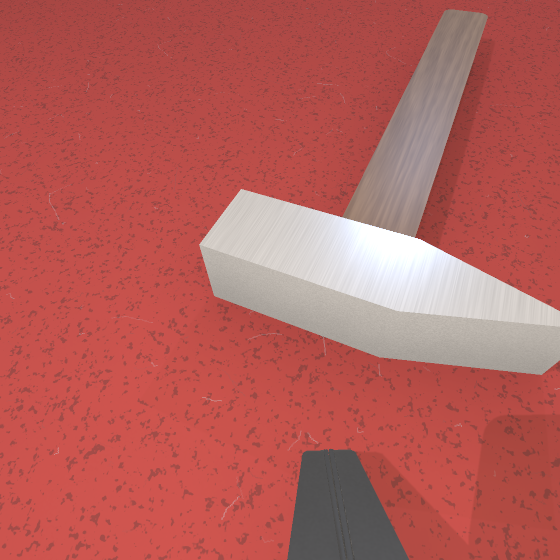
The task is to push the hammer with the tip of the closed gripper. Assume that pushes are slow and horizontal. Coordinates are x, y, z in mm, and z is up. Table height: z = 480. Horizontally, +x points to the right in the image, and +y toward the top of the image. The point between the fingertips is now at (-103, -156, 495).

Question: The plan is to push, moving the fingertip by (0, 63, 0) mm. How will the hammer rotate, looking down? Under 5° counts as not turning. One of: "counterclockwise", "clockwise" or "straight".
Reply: clockwise

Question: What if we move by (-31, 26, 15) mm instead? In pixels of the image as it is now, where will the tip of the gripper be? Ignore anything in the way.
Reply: (215, 344)

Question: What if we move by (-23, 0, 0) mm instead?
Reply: (241, 456)
